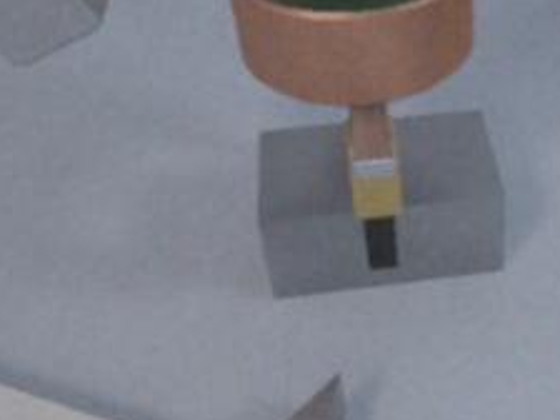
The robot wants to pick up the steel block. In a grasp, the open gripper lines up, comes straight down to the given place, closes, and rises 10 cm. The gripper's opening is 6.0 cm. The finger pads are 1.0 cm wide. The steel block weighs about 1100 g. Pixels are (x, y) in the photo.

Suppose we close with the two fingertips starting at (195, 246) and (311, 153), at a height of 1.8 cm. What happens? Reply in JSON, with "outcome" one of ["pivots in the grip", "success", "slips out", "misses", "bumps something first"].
{"outcome": "slips out"}
